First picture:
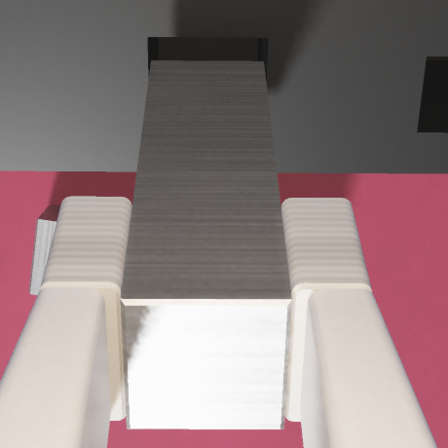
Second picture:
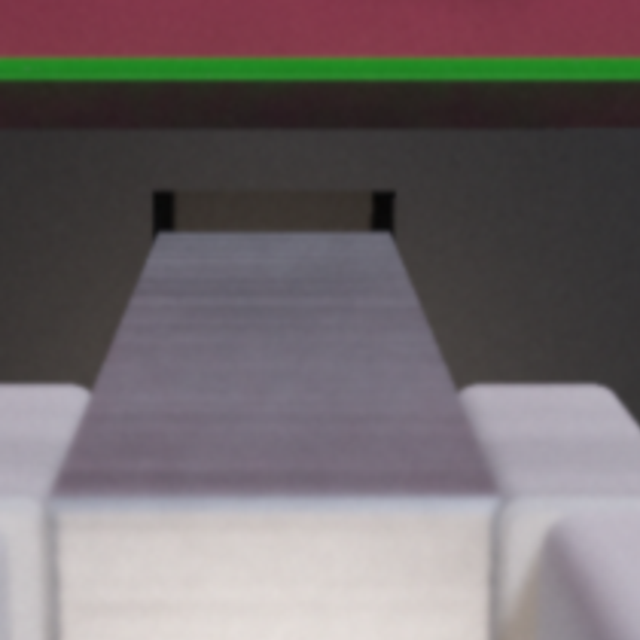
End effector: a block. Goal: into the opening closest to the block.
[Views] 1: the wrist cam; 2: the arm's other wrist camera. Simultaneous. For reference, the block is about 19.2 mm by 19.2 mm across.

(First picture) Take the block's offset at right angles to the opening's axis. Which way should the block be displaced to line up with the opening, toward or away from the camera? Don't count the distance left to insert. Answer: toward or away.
away
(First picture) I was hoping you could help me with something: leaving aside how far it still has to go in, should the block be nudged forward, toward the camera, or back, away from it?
back
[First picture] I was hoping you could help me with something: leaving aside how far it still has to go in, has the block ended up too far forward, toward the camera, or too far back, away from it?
forward
